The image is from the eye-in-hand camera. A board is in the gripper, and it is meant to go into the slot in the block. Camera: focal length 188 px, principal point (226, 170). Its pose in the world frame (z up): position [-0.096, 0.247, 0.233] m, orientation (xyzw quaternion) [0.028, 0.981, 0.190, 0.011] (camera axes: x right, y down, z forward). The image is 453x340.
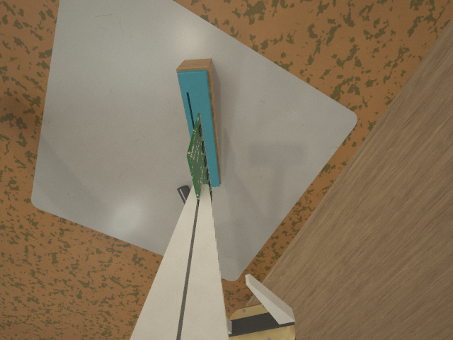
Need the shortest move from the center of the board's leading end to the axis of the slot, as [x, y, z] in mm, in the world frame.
[15.1, -2.4, 0.8]
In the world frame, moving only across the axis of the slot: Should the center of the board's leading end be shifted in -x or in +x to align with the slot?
+x
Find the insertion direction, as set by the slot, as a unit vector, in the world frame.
[0.00, -0.30, -0.95]
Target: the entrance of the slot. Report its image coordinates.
(195, 133)
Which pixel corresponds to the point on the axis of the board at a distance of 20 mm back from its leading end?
(204, 173)
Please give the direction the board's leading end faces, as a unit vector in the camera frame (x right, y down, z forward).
[-0.01, -0.64, 0.77]
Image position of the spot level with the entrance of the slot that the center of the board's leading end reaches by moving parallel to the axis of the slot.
(209, 134)
